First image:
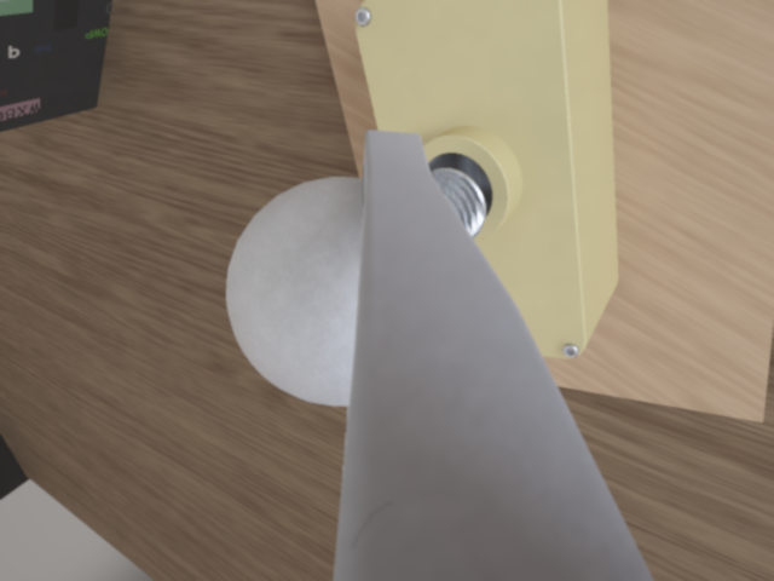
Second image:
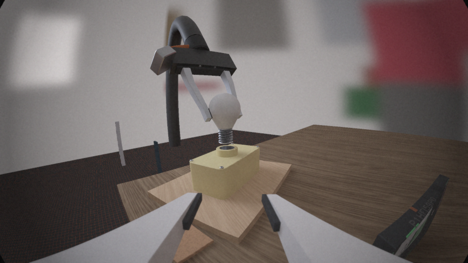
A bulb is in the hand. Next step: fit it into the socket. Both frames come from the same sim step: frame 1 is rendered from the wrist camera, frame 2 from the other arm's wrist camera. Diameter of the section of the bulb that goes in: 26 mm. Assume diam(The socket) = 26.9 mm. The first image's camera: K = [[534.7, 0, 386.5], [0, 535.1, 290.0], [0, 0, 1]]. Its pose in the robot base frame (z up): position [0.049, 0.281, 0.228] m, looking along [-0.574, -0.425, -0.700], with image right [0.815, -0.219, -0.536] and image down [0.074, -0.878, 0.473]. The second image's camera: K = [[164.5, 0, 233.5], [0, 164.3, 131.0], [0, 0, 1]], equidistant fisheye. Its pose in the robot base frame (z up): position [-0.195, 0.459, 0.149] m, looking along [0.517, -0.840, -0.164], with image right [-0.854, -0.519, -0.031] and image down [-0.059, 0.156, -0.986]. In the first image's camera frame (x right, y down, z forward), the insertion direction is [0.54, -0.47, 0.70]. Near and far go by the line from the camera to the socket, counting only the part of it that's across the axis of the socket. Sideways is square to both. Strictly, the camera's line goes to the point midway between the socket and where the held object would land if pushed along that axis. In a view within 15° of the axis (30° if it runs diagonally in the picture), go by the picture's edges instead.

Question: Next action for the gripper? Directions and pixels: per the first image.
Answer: Shift the bulb 2.5 mm up in the image and 1.6 mm farther from the camera. Then guide it straight in.
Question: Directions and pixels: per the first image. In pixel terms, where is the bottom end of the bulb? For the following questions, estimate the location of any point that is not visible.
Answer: (451, 205)
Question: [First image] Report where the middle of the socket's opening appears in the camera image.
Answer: (455, 192)
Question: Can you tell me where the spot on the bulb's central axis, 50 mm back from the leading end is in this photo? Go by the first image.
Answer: (362, 275)
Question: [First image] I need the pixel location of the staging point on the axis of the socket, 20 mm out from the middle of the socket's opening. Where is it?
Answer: (426, 214)
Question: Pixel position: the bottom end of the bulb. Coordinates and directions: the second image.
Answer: (225, 142)
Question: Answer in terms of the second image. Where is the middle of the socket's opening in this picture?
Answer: (226, 147)
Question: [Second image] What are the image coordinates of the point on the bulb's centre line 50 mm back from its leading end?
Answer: (224, 113)
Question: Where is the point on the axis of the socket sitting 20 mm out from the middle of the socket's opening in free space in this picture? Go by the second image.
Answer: (226, 136)
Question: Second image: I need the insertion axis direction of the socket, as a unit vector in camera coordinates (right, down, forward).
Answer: [0.03, 0.99, 0.16]
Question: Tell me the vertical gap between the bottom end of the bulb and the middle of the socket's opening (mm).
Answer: 8.9 mm
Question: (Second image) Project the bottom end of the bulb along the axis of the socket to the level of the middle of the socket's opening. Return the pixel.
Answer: (226, 147)
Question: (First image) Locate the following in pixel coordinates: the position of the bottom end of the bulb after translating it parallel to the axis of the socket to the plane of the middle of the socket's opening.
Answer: (463, 195)
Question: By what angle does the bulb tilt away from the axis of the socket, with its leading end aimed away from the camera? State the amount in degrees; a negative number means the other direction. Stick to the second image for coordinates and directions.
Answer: 0
